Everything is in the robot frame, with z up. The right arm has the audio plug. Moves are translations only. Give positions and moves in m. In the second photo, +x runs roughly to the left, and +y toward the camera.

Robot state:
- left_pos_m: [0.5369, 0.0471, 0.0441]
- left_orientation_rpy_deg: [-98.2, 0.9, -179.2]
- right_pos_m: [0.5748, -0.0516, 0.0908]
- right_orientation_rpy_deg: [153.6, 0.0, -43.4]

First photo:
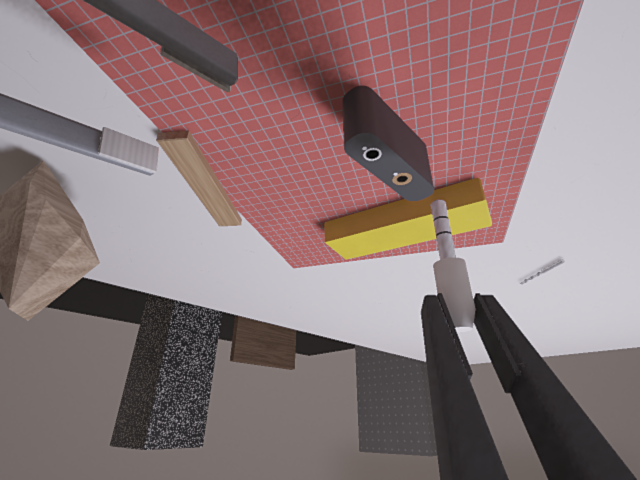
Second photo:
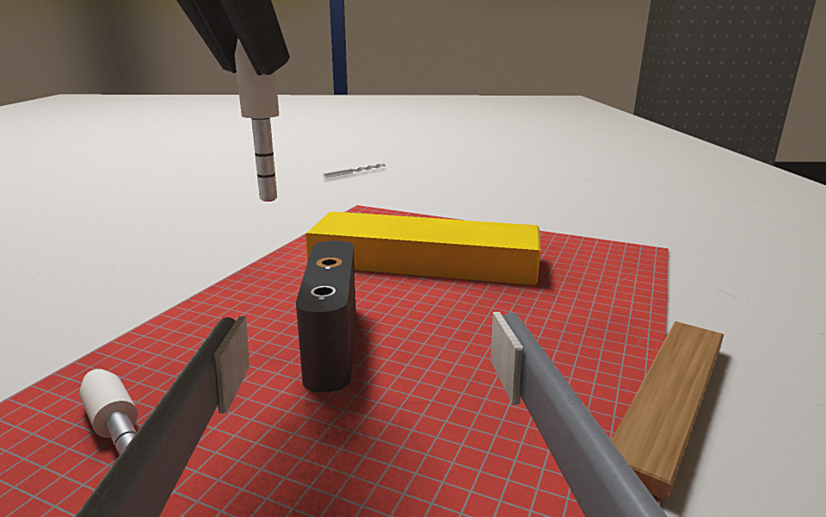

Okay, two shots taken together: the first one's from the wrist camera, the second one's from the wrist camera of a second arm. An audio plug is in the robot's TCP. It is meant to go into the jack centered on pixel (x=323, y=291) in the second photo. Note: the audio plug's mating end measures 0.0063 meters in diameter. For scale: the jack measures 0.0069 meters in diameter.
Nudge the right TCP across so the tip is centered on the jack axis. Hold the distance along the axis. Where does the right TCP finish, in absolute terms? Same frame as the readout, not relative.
[0.5550, -0.0329, 0.0908]

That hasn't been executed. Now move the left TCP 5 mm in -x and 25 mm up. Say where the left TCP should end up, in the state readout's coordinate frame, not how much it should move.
[0.5319, 0.0471, 0.0691]

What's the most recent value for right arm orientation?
[153.6, 0.0, -43.4]
